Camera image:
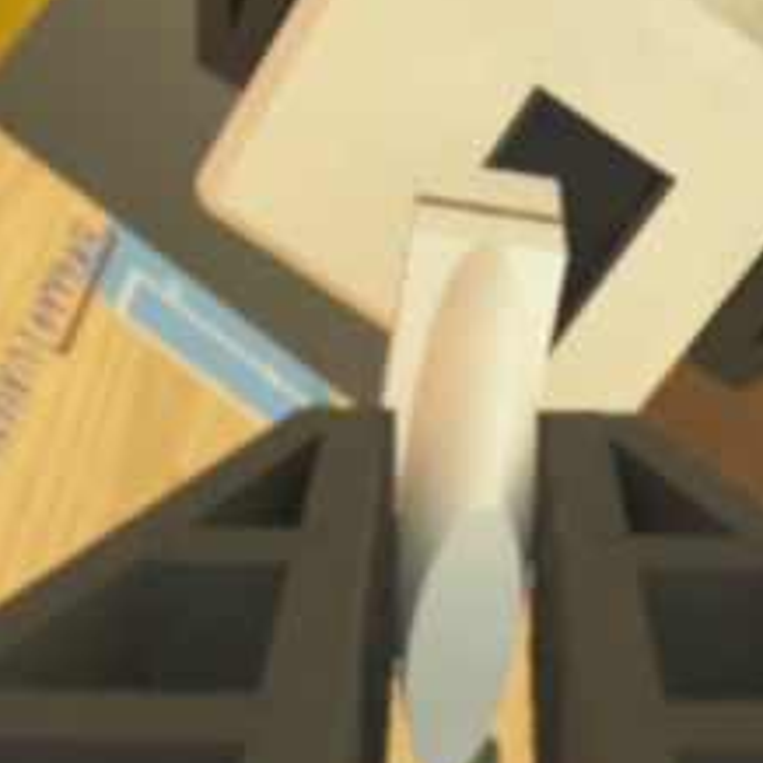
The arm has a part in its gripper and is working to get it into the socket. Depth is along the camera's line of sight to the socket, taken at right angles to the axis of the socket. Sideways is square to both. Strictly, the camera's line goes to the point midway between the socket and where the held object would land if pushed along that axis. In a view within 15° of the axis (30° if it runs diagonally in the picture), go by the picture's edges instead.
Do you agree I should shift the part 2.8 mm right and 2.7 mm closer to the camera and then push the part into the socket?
No. Tilt the part's tail end 10° left and 8° farther from the camera, pivoting on its leading end. Turn it 22° clockwise, as seen from its tail end. Then make that move, and guide it straight in.
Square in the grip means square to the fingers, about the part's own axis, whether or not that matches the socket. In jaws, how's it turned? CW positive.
+8°
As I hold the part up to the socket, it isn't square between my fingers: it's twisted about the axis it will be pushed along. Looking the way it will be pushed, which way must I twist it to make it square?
Counterclockwise
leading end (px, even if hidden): [469, 278]
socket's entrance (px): [534, 235]
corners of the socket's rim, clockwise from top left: [539, 96], [665, 182], [531, 365], [412, 286]
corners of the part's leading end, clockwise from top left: [423, 161], [552, 182], [512, 390], [389, 371]
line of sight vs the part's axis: 21°
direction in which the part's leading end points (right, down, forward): [0.00, -0.43, 0.90]
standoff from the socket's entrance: 6.8 mm
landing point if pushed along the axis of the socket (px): [488, 245]
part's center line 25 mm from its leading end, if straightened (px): [383, 427]
